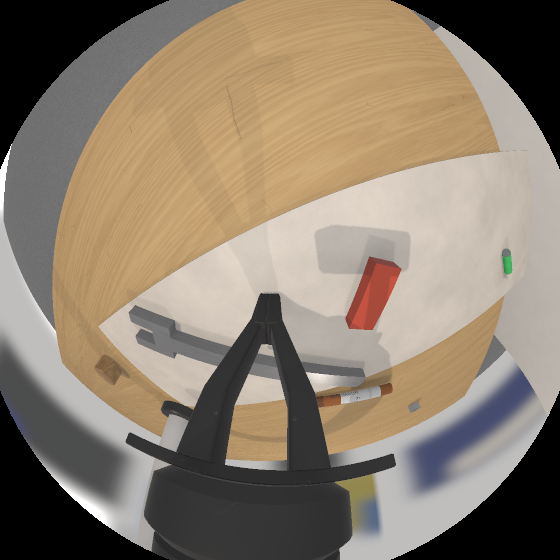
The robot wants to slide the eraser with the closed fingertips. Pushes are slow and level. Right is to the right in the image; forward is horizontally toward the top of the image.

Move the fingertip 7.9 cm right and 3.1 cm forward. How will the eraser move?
It slides, and turns clockwise by about 30° (seen from above).

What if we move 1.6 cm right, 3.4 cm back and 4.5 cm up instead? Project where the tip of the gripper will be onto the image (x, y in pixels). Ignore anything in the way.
(290, 380)
